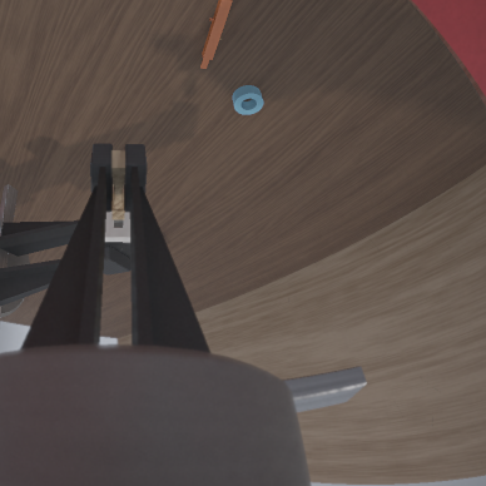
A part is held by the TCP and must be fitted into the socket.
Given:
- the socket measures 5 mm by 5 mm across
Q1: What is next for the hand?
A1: It's lined up and straight, so guide it straight in.
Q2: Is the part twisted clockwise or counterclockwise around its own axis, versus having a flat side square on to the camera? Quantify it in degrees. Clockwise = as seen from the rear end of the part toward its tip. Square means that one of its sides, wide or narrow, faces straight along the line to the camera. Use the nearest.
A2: Unclear from this view: probably between 18.0° clockwise and 19.0° counterclockwise. A closer look or another angle would help.
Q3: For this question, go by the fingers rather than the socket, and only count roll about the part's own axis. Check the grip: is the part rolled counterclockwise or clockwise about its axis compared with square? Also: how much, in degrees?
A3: Can't tell exactly from this view: somewhere between 6.0° clockwise and 31.0° counterclockwise. I'd look again from closer, or from another side.
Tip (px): (118, 215)
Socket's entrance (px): (118, 223)
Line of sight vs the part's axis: 26.4°
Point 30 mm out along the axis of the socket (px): (118, 195)
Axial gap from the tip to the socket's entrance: 9 mm
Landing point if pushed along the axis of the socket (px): (118, 223)
